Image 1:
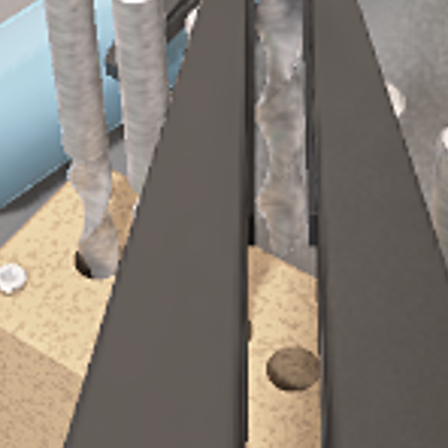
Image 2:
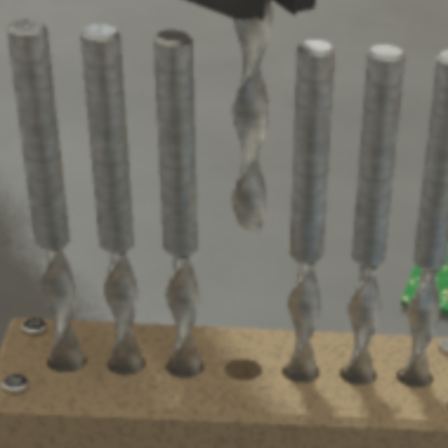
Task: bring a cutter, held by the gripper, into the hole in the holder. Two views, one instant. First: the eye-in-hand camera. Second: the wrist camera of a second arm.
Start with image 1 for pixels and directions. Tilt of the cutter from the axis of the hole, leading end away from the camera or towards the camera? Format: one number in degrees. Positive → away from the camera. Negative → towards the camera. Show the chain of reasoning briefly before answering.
Leading end at (280, 240)
30 mm back along its center line: (280, 55)
If it were straight, that would be at (279, 59)
The difference has a component of 3.8 px away from the camera
At about 6.92 px/mm, that's 3.8 / 6.92 = 0.5 mm
Its tail end leans asin(0.5 / 30) = 1° that way, so its leading end points towards the camera
Answer: -1
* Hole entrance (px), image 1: (293, 368)
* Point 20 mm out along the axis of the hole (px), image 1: (293, 271)
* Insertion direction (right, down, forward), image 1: [0.01, 0.73, 0.68]
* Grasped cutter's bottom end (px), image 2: (248, 225)
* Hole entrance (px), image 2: (243, 369)
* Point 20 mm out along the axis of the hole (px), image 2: (243, 268)
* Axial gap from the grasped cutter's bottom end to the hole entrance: 26.9 mm
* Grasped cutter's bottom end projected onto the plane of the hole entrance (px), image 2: (247, 364)
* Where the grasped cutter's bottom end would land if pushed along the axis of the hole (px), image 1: (281, 374)

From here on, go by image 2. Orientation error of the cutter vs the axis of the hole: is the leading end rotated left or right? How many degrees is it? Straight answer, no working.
0°

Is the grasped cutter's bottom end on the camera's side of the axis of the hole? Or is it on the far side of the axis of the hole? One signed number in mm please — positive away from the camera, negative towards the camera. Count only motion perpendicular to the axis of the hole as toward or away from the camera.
+1.5

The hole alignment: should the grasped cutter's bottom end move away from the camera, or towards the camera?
Towards
